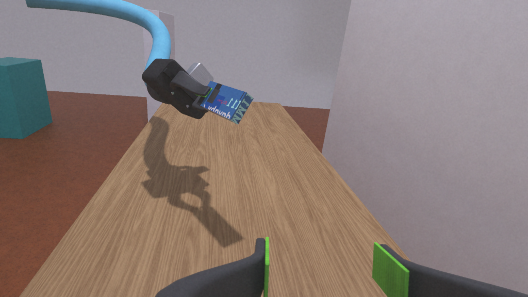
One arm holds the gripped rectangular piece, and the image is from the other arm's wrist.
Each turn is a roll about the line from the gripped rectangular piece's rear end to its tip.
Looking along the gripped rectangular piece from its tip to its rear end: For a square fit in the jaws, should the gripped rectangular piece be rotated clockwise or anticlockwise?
clockwise
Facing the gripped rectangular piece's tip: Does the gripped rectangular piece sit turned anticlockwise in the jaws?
yes
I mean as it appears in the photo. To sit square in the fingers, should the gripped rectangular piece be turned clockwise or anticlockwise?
clockwise
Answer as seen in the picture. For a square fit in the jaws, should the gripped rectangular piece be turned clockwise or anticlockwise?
clockwise
